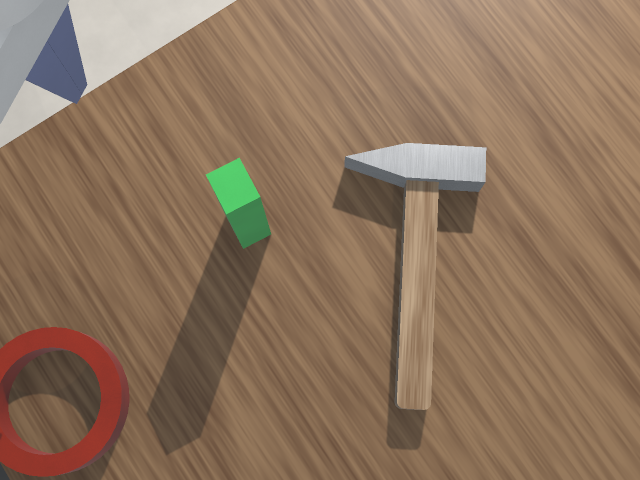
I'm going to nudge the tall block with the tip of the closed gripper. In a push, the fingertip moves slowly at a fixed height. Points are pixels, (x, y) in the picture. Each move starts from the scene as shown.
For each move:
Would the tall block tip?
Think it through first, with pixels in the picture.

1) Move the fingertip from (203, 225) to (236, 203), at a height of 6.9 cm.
Center of mass: (241, 207)
The push is 6.9 cm up, and the edge of the base is 1.3 cm past the center of mass.
Tipping takes table friction over about 0.2, and most tables have more.
Answer: Yes

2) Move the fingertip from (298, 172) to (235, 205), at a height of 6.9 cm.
Center of mass: (241, 207)
The push is 6.9 cm up, and the edge of the base is 1.2 cm past the center of mass.
Tipping takes table friction over about 0.2, and most tables have more.
Answer: Yes
